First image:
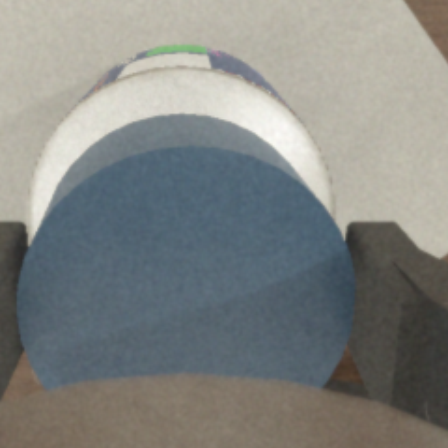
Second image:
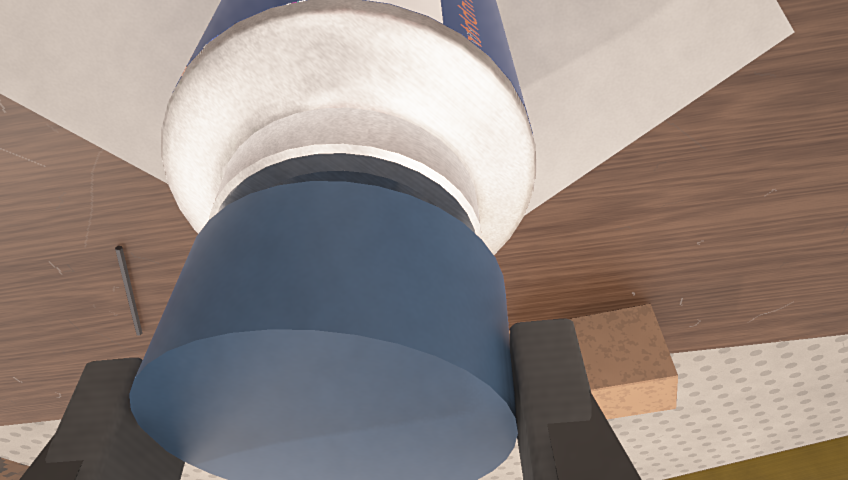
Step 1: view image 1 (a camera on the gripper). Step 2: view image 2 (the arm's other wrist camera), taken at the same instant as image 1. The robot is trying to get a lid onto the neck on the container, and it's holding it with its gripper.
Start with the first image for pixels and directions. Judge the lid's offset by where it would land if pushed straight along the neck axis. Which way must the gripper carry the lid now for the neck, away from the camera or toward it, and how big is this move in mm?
Away from the camera, 4 mm.
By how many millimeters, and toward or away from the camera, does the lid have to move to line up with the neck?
4 mm away from the camera.
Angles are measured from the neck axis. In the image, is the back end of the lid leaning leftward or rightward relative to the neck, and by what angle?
Rightward, 3°
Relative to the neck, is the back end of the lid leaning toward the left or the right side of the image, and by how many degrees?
Toward the right side, 3 degrees
